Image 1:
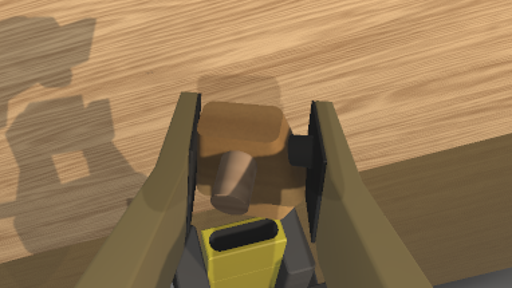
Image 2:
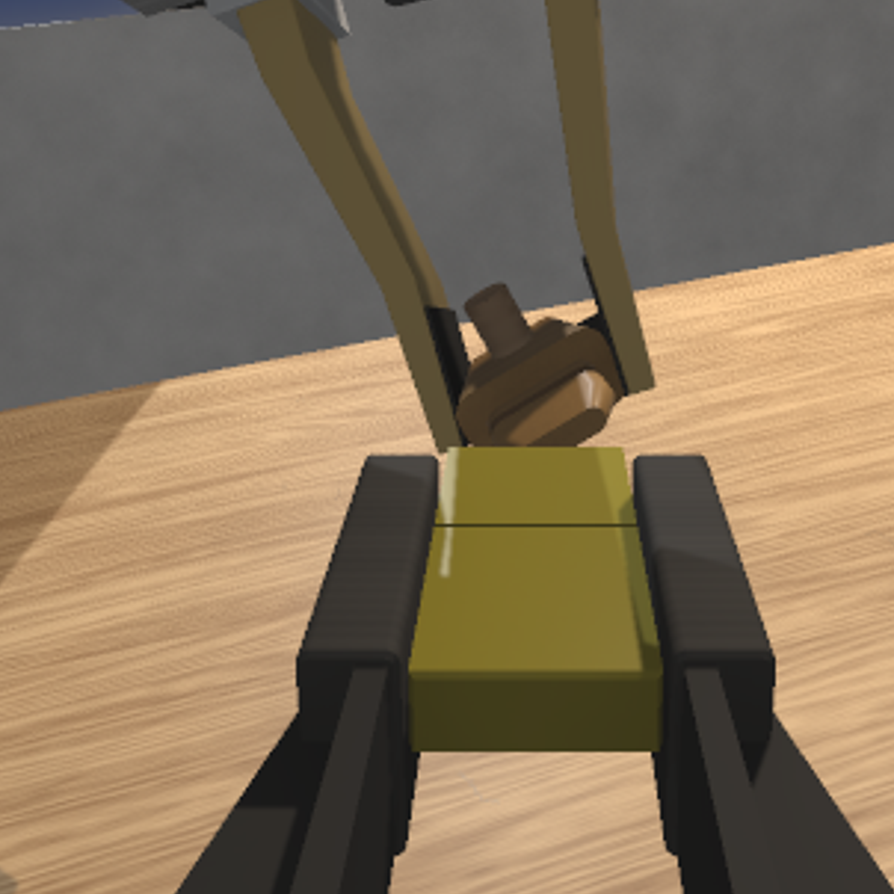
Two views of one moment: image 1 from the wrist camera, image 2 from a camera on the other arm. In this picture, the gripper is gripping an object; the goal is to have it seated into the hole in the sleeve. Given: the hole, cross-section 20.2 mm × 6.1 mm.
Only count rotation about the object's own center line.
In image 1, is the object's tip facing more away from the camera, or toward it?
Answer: away

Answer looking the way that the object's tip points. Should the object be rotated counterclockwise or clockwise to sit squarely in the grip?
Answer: counterclockwise

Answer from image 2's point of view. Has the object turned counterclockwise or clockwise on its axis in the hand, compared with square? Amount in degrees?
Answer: counterclockwise, 10 degrees

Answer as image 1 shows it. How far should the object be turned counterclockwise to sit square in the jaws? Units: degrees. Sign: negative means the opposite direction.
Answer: 10
